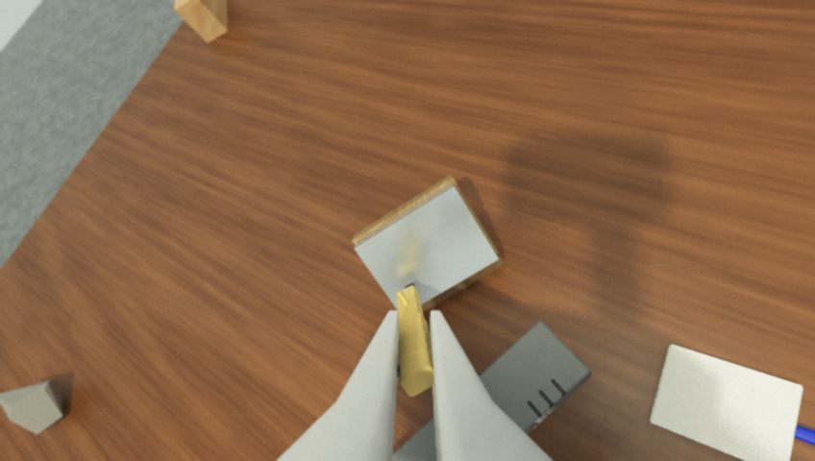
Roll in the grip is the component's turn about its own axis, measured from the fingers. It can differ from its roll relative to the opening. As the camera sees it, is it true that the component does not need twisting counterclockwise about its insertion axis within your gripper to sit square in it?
Yes
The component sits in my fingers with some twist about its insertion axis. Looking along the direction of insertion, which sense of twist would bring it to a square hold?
Clockwise
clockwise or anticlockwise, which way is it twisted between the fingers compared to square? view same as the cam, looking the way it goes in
anticlockwise
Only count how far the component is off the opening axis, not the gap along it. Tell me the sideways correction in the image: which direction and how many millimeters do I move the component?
Right, 1 mm
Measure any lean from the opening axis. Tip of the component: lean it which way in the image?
Right
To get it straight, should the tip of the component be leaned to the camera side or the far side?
Lean it 1.7° to the camera side.
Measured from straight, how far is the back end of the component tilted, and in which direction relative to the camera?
1.7°, toward the camera
